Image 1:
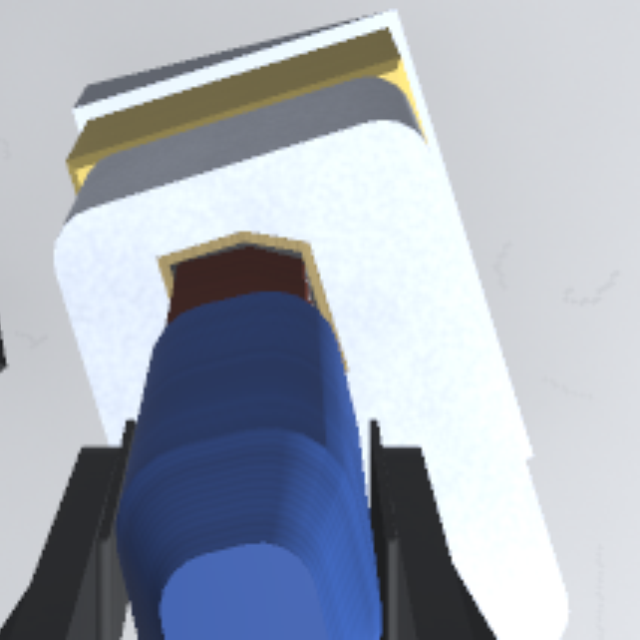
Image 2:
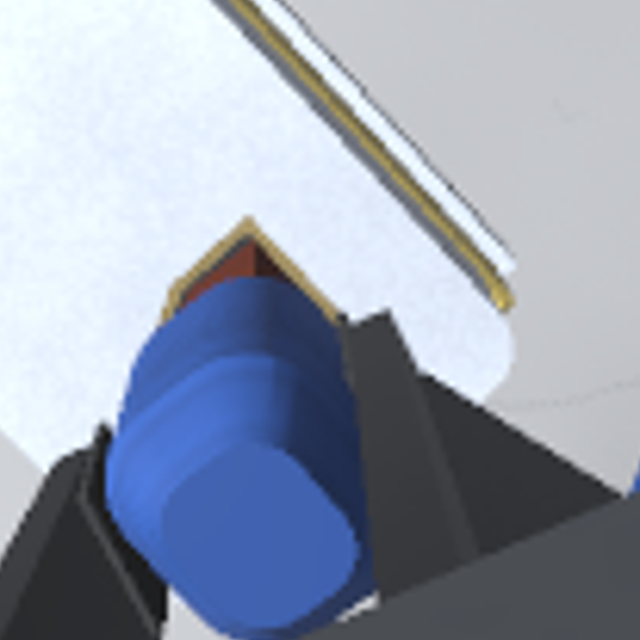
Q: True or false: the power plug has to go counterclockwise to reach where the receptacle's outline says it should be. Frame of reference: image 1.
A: True.
